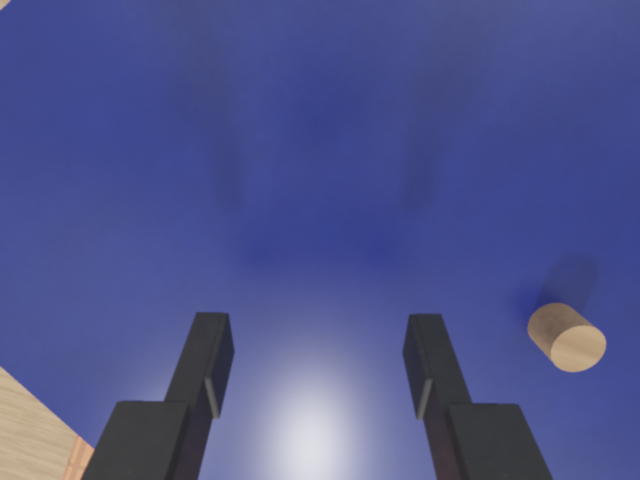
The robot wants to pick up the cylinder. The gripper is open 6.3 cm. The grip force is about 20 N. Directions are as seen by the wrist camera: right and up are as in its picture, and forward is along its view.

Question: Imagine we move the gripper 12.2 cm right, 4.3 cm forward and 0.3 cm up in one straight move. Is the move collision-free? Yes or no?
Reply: No

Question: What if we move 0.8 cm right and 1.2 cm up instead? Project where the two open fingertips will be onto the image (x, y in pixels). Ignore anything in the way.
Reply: (255, 299) and (428, 301)

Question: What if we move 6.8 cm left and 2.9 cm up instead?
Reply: (45, 253) and (218, 254)

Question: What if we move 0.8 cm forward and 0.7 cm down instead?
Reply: (236, 346) and (400, 348)

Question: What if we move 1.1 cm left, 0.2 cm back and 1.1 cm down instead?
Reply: (200, 364) and (376, 365)
